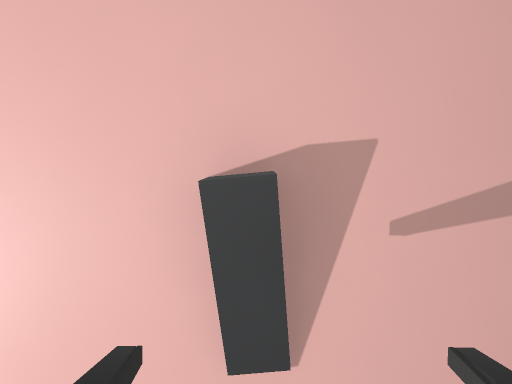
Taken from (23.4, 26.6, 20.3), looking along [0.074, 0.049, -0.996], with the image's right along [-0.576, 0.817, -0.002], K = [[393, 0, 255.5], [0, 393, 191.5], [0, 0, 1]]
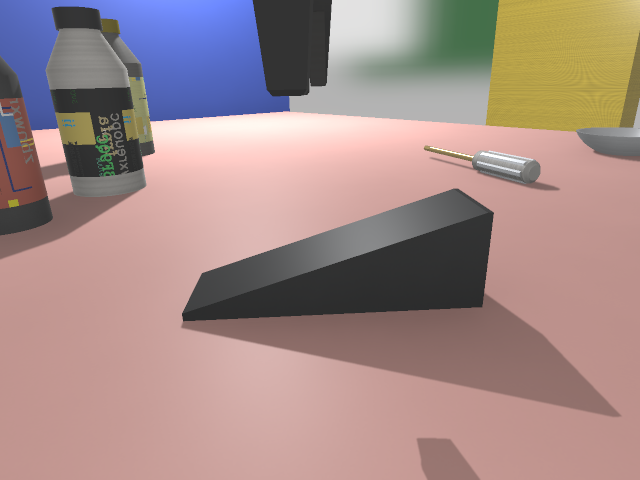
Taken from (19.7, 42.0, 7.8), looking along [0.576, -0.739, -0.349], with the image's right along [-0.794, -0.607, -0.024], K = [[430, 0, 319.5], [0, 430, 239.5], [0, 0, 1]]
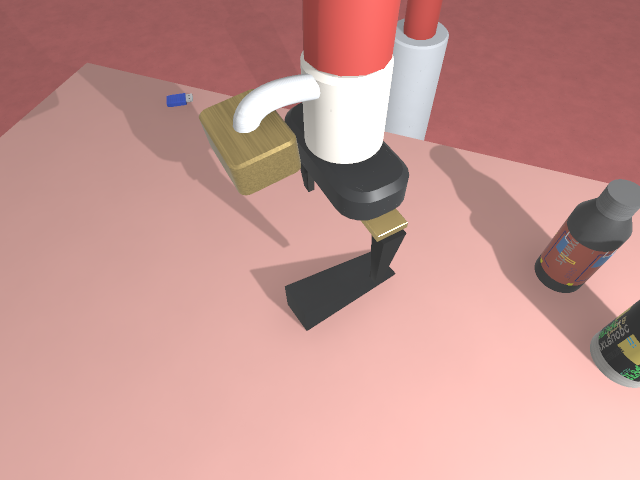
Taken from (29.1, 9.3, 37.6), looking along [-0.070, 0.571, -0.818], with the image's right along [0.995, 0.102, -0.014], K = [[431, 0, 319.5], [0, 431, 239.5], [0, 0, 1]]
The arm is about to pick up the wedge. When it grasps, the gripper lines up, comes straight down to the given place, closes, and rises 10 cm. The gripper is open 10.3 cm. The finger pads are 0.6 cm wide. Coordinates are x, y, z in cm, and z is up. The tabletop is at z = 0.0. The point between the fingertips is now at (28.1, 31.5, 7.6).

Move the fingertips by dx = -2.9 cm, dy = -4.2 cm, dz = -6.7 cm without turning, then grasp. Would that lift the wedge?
Yes
